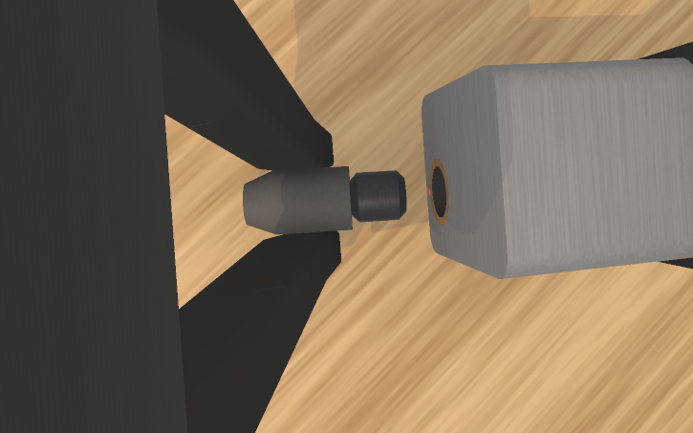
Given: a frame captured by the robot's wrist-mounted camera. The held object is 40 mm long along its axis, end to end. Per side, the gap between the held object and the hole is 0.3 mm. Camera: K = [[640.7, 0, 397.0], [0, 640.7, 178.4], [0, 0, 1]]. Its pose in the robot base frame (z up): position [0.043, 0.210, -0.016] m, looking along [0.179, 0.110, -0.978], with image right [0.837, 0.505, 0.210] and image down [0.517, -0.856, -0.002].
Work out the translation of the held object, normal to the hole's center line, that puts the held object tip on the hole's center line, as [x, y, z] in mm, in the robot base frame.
[0.0, 0.0, 0.7]
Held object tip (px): (405, 194)
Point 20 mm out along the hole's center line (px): (362, 197)

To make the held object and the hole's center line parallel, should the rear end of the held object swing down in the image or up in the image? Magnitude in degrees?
Down, 1°
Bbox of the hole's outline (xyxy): [432, 166, 446, 217]
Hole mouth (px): (439, 191)
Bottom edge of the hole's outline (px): (441, 217)

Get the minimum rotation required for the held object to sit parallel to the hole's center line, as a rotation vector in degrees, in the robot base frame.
[-5, 7, 1]
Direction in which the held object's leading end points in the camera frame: [1.00, -0.06, 0.06]

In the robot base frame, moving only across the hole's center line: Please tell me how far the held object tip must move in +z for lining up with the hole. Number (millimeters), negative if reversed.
0.7
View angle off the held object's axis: 86°
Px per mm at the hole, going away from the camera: 1.0
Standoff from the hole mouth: 8.9 mm

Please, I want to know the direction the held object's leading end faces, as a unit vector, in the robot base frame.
[0.81, 0.56, 0.15]
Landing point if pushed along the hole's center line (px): (438, 191)
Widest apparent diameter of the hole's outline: 51 px
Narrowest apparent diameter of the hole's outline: 14 px

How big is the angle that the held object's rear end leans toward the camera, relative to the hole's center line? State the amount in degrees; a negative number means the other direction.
-8

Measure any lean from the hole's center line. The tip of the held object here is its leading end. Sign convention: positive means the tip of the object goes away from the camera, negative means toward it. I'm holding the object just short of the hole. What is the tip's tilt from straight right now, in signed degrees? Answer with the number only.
-8
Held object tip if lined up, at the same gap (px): (405, 194)
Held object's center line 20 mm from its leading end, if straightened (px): (327, 200)
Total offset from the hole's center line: 0.7 mm
